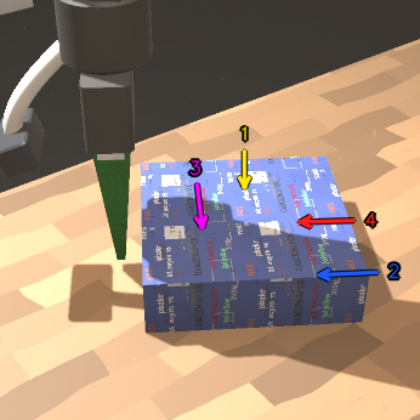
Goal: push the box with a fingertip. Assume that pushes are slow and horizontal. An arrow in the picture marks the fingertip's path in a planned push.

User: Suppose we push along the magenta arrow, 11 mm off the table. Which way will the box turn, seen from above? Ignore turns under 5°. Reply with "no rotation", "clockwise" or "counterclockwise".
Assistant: counterclockwise

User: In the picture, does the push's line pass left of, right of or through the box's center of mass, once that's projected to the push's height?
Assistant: Left of it

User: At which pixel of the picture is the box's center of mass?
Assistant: [243, 237]

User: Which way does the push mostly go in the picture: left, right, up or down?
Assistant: down

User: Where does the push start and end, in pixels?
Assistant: From [197, 184] to [202, 227]
